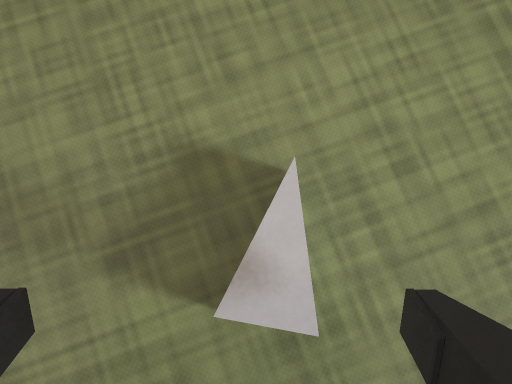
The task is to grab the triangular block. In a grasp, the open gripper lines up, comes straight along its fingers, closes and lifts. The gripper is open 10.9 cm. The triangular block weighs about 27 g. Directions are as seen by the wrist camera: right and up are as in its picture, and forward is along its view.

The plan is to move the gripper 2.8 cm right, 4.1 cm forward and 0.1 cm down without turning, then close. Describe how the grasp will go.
It's held firmly, and lifts cleanly.
